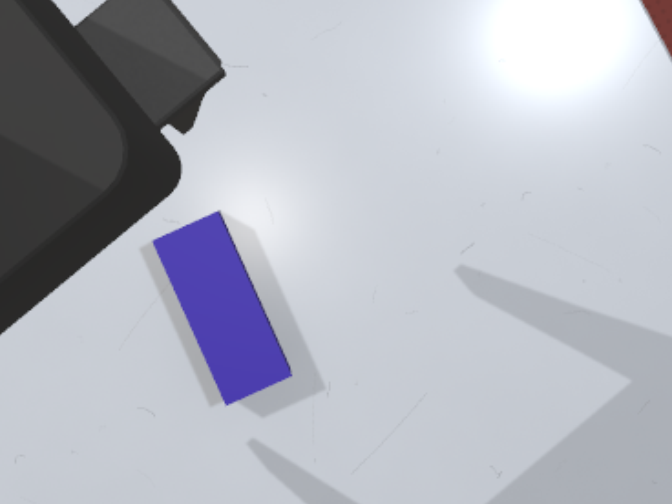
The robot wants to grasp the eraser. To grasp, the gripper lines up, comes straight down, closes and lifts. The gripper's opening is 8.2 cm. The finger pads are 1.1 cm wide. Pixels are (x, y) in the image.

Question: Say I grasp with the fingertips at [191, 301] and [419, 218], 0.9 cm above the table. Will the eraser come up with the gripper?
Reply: No
